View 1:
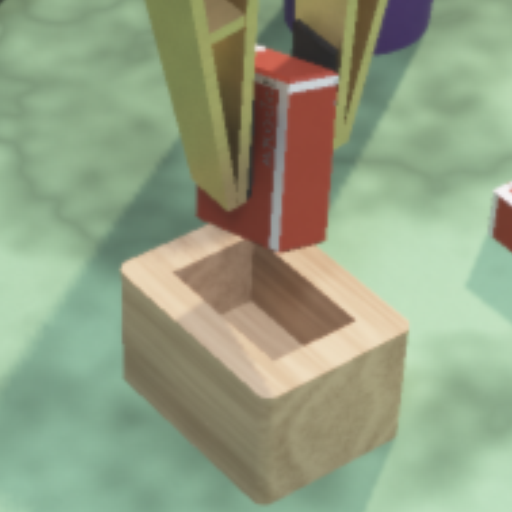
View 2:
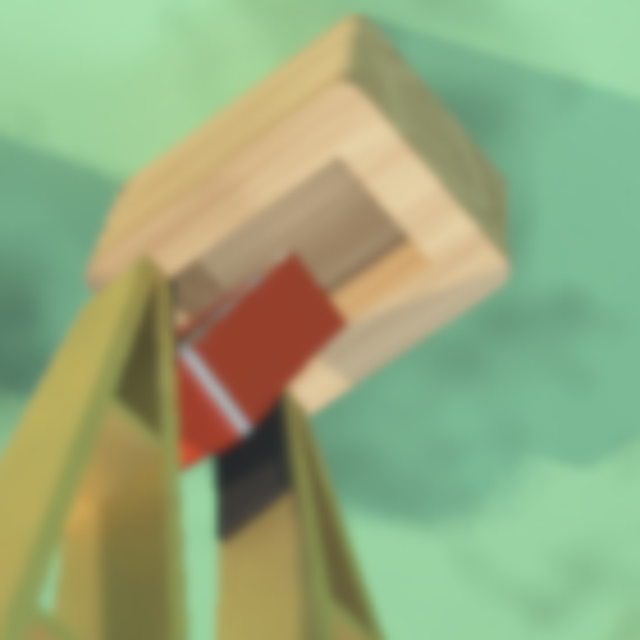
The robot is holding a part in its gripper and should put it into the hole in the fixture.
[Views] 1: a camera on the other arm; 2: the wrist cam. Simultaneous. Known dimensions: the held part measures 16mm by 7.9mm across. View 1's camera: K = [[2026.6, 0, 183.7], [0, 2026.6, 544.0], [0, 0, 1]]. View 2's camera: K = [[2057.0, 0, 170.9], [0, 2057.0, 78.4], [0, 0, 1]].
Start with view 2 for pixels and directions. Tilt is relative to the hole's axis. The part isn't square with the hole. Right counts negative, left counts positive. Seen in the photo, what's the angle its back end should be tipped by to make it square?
-19.0°

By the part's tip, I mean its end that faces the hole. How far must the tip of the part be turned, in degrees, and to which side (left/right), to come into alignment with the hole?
19.0 degrees, left

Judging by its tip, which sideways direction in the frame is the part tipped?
Right

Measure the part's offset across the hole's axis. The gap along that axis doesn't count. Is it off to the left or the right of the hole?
left

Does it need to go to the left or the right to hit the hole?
right

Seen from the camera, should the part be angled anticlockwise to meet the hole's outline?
No

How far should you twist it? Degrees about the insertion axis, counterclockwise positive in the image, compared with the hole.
-2.4

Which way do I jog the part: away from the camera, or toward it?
toward

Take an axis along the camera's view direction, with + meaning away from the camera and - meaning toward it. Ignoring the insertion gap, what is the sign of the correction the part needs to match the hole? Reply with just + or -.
-
